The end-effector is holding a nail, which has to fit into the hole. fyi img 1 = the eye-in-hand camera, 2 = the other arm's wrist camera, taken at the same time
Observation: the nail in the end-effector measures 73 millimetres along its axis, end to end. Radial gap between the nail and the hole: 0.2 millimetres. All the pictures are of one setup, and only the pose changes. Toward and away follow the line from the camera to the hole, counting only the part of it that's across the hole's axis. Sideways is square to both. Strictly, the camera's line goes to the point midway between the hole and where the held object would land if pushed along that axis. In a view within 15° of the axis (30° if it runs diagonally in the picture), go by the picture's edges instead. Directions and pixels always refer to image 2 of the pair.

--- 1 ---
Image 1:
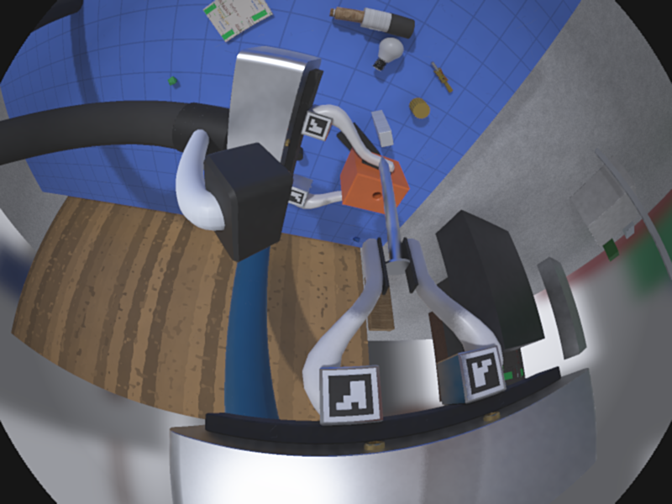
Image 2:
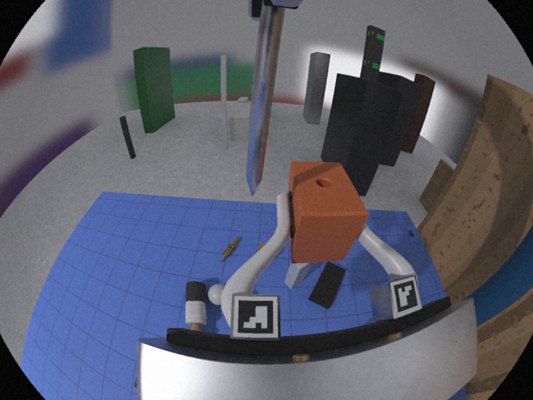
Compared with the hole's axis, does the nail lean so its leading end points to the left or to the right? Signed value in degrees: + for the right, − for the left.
-7
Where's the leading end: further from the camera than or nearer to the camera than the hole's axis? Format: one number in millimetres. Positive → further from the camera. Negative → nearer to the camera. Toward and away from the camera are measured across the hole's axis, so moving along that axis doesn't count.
-17.1
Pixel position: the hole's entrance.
(323, 182)

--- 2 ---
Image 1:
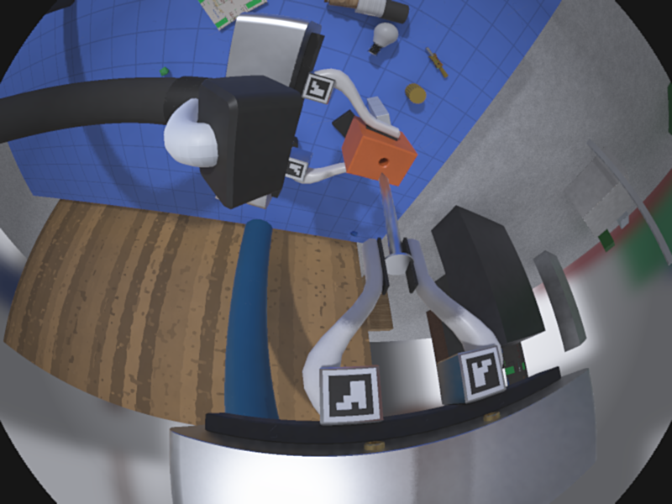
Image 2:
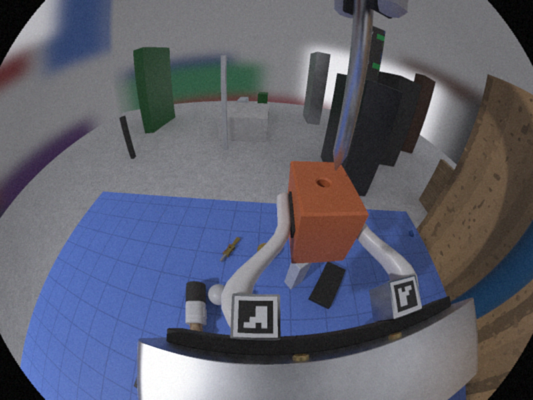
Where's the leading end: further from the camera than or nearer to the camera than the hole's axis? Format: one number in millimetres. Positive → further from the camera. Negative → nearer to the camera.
-0.4
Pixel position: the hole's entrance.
(323, 182)

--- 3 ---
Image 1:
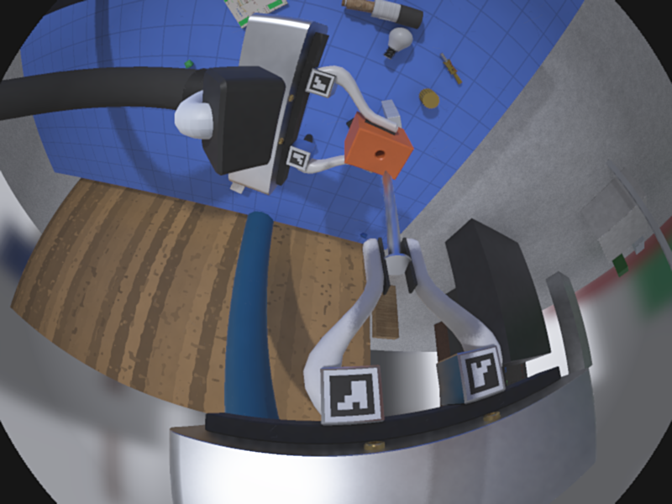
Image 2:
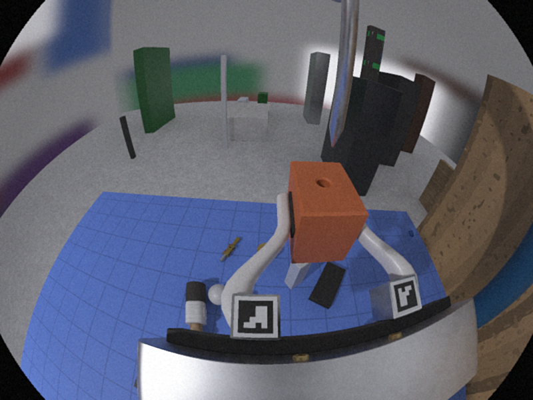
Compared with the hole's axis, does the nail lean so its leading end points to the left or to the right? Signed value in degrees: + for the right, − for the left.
-1
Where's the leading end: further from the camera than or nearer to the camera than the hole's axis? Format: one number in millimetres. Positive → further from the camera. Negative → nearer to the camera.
2.7
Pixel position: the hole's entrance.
(323, 182)
